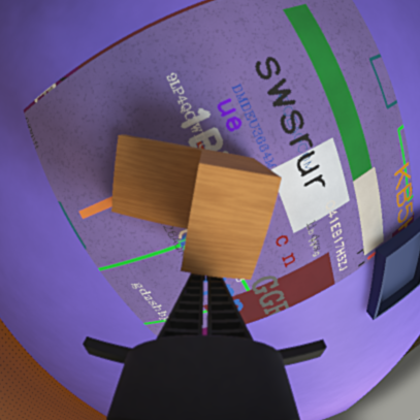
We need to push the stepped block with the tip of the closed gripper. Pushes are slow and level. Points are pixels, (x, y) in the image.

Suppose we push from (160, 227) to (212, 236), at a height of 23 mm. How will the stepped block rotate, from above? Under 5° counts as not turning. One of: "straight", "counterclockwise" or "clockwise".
counterclockwise
